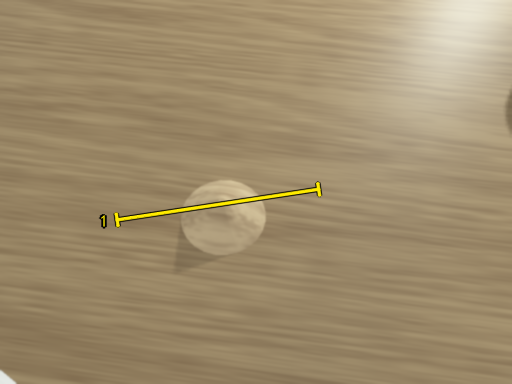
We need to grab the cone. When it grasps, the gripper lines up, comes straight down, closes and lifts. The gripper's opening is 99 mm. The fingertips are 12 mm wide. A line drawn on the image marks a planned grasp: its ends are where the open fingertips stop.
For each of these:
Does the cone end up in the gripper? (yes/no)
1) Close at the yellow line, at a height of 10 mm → no
